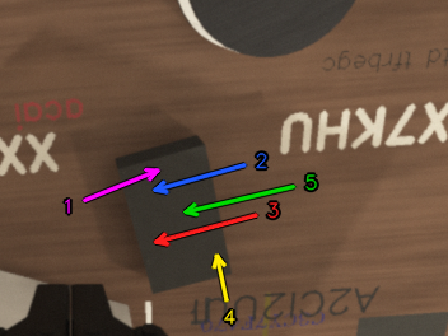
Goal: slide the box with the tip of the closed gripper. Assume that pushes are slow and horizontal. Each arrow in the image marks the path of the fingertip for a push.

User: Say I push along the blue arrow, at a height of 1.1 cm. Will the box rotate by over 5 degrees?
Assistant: Yes
